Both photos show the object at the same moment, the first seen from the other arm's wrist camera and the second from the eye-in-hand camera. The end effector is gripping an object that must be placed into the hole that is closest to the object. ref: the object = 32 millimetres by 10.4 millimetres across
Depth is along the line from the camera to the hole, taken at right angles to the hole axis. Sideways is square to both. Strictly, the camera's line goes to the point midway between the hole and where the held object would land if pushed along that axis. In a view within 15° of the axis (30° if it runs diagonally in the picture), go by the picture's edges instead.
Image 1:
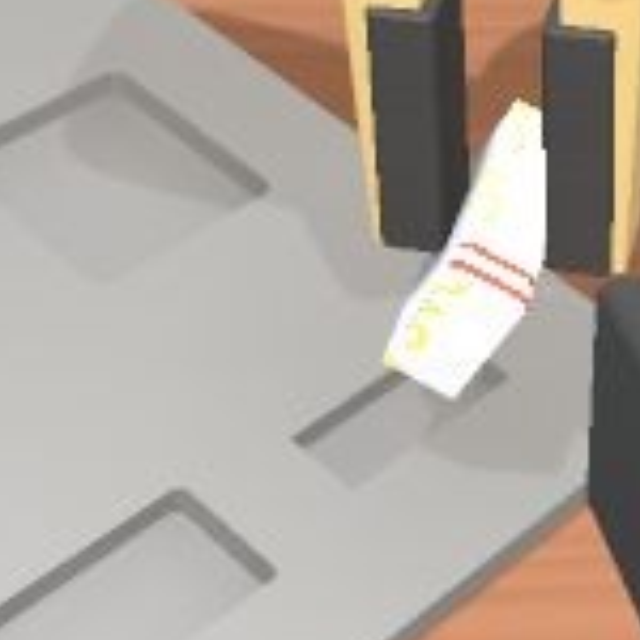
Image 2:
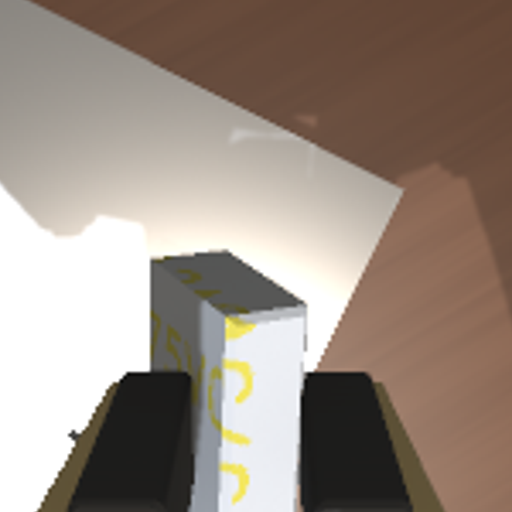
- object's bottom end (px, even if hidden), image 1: x=449, y=295
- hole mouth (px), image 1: x=403, y=407
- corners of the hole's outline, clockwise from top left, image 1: x=290, y=438, x=449, y=330, x=510, y=377, x=352, y=491
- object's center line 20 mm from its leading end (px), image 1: x=512, y=211
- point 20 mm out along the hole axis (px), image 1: x=429, y=304
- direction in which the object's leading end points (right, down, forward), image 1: [-0.32, 0.60, 0.74]
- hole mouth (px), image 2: x=150, y=353
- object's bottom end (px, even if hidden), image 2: x=183, y=367
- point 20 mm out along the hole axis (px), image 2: x=168, y=395
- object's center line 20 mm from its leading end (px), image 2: x=253, y=433
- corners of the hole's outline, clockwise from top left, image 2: x=162, y=237, x=232, y=268, x=137, y=464, x=66, y=437
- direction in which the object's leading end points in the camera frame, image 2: [-0.48, -0.31, 0.82]
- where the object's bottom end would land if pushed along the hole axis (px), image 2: x=163, y=329
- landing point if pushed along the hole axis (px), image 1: x=423, y=394

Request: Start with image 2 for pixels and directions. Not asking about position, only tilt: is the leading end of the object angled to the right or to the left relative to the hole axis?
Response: left

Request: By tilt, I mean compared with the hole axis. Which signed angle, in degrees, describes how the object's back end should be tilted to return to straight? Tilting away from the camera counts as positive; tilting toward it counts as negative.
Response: -13°

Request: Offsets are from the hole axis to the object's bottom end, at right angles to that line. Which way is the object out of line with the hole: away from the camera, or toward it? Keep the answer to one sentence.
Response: It is out of line toward the camera.

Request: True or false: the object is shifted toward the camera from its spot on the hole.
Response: True

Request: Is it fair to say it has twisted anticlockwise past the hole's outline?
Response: Yes

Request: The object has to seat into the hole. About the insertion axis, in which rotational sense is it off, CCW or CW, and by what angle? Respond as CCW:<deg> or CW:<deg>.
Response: CCW:27

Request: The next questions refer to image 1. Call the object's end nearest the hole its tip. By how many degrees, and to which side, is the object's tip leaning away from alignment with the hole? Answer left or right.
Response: 15 degrees, left
